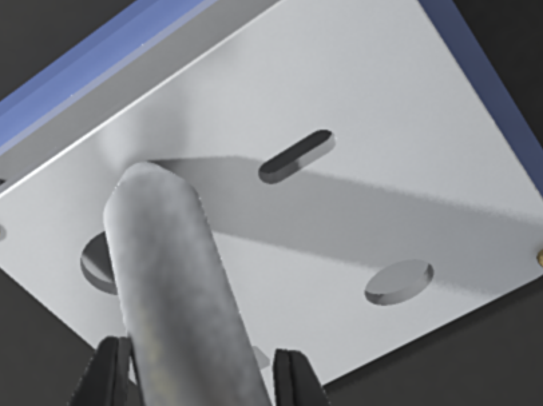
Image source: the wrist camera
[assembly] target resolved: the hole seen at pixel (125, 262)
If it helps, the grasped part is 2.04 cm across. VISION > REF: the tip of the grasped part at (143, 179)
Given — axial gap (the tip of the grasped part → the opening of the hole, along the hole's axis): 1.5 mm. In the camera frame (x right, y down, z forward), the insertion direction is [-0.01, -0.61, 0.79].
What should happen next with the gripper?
Swing the grasped part's back end 6° left, pivoting on its tip. Shift the grasped part 5.1 mm left and 24.3 mm away from the camera. Then slide it straight in.
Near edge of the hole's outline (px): (122, 227)
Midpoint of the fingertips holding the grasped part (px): (202, 351)
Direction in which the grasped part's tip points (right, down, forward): [-0.13, -0.60, 0.79]
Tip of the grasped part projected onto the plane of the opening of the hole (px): (142, 175)
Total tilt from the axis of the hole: 6°
